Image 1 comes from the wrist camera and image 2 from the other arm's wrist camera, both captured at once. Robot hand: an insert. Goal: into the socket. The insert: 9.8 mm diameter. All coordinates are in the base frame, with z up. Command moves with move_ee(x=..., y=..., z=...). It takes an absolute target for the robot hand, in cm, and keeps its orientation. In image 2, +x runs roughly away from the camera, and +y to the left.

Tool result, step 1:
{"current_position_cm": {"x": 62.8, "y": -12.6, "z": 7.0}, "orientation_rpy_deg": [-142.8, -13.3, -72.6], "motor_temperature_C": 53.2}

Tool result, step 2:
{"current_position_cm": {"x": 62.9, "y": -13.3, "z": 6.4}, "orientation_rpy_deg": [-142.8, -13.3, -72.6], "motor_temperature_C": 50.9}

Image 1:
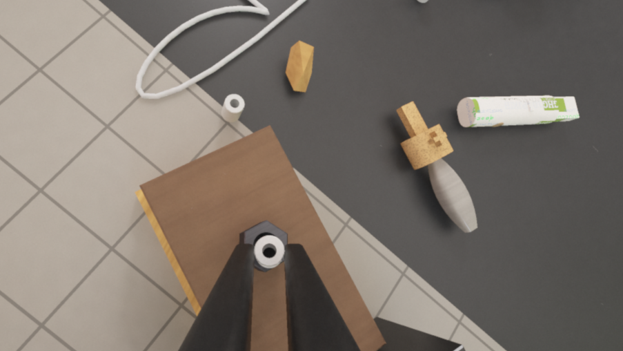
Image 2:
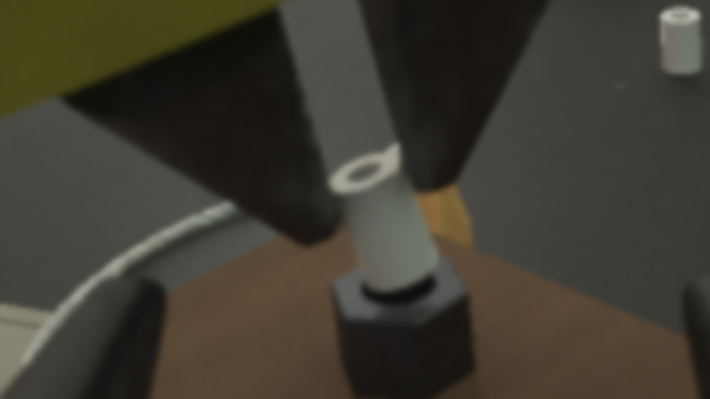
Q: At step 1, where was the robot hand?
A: {"x": 62.8, "y": -12.6, "z": 7.0}

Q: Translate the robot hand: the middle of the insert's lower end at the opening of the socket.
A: move_ee(x=63.2, y=-13.2, z=6.0)

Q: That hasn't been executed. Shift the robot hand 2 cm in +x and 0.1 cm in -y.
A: move_ee(x=64.9, y=-13.4, z=6.4)
